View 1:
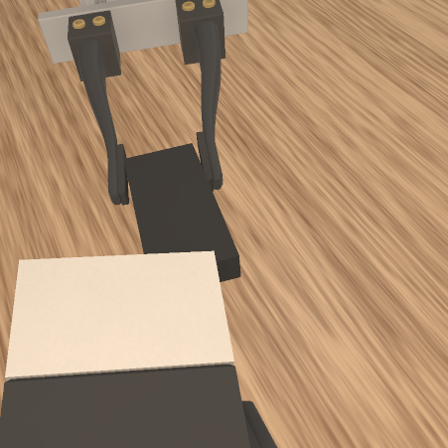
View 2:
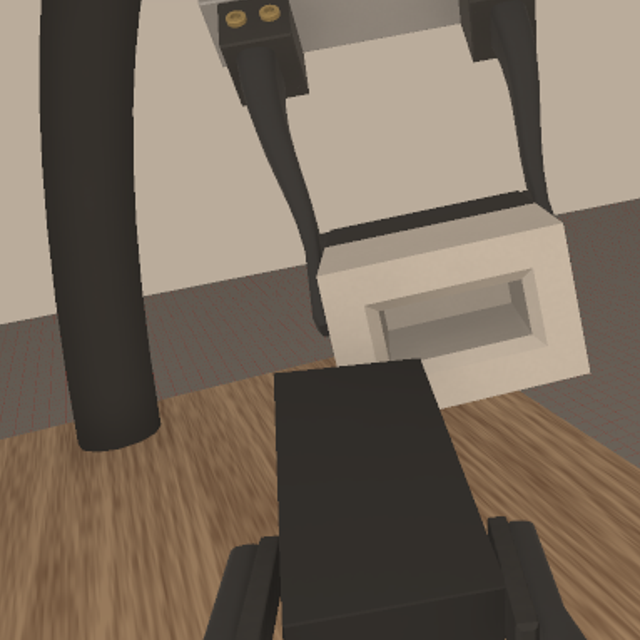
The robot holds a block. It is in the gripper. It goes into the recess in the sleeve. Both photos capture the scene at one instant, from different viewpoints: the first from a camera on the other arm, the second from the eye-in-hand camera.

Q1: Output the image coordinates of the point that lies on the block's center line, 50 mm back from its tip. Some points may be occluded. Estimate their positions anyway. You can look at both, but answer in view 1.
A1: (160, 162)
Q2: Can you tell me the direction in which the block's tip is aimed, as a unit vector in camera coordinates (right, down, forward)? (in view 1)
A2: [0.19, 0.61, -0.77]
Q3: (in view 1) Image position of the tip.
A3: (196, 277)
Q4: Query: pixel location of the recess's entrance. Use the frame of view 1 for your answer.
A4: (119, 288)
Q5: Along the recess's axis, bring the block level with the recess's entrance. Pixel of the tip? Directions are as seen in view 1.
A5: (198, 294)
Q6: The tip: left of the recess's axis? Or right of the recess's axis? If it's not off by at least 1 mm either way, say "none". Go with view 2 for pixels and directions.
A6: Left
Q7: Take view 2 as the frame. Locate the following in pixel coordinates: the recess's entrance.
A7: (457, 326)
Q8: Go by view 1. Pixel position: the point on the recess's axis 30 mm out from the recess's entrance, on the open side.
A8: (116, 190)
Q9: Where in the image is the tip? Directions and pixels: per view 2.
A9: (349, 388)
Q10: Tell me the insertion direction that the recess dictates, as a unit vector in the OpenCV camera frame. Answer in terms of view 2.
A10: [-0.15, -0.12, 0.98]
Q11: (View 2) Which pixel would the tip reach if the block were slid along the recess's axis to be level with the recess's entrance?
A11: (349, 378)
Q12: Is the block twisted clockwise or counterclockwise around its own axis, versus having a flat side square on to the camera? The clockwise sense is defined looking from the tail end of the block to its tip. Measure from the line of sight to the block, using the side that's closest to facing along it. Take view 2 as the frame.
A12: Clockwise
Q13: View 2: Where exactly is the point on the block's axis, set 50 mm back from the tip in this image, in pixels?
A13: (397, 631)
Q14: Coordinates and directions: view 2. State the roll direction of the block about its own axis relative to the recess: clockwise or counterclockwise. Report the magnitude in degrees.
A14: Clockwise, 10°
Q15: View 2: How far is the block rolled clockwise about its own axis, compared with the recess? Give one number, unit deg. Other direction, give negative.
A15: +10
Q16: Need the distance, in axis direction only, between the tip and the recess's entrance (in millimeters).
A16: 4.6 mm
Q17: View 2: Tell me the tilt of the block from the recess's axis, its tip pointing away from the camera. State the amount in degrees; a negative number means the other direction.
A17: -10
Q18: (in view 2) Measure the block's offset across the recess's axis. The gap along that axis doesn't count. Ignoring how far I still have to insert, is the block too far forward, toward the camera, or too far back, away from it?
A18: It's too far back.
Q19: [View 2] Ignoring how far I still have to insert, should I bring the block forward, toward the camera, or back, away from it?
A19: I should bring it forward.
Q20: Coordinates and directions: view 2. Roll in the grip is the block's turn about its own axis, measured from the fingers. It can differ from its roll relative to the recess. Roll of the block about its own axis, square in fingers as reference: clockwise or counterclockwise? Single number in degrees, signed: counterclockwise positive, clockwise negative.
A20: -1
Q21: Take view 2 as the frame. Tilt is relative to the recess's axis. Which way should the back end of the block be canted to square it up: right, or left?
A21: It should be canted left.
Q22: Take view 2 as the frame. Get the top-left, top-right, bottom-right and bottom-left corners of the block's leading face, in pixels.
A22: (273, 372), (419, 357), (420, 402), (276, 419)
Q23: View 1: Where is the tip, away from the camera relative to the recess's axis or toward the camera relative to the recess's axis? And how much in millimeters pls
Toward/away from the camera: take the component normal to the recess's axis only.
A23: Away, 6.0 mm
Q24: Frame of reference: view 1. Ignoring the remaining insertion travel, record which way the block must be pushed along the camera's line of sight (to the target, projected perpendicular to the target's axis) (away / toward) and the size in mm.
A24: Toward, 6.0 mm
